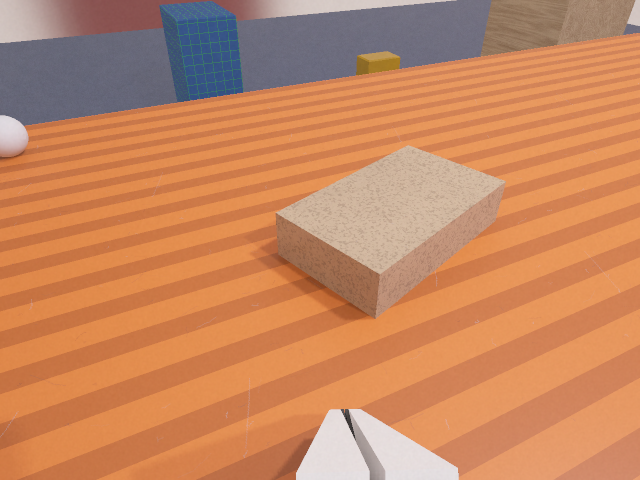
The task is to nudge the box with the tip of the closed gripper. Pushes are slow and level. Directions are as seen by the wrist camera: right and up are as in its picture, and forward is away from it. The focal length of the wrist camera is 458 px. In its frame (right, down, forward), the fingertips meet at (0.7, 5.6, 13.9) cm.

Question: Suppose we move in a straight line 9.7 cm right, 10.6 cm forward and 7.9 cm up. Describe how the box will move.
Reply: It slides along with almost no turn.
